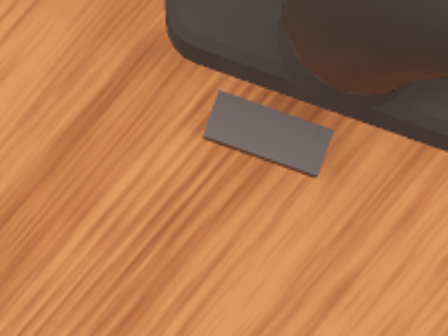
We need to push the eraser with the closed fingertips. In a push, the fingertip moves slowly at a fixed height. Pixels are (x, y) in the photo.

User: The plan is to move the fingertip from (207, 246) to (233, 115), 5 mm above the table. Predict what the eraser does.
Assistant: It slides, and turns clockwise by about 40° (seen from above).
